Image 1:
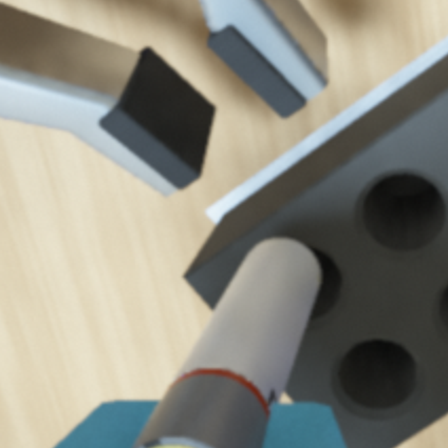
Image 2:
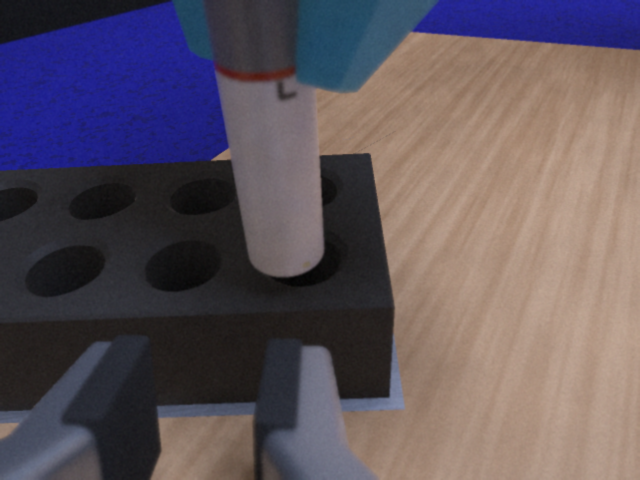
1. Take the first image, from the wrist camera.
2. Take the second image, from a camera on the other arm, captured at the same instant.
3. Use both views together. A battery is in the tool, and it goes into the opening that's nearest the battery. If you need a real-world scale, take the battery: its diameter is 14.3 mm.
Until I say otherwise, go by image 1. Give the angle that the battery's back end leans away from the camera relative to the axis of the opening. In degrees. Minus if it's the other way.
-1
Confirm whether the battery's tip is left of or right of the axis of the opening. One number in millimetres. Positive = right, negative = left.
-4
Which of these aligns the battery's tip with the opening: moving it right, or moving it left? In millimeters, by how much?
Right, 4 mm
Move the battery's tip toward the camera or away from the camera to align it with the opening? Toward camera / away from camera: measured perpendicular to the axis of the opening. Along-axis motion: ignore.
Away
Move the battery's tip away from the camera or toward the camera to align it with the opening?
Away
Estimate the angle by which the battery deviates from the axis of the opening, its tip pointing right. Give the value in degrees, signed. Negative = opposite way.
+2
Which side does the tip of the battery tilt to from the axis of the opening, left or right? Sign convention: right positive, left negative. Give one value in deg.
+2
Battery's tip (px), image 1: (282, 273)
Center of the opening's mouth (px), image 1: (300, 287)
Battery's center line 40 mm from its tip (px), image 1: (208, 431)
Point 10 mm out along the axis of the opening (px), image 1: (291, 317)
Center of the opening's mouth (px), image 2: (302, 254)
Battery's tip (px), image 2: (286, 251)
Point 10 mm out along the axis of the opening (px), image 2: (298, 216)
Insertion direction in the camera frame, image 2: [0.05, 0.77, 0.64]
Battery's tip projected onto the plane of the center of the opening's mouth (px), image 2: (289, 276)
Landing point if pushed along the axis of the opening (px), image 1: (288, 256)
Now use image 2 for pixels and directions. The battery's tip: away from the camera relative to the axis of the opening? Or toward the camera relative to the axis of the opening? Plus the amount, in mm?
Toward, 6 mm
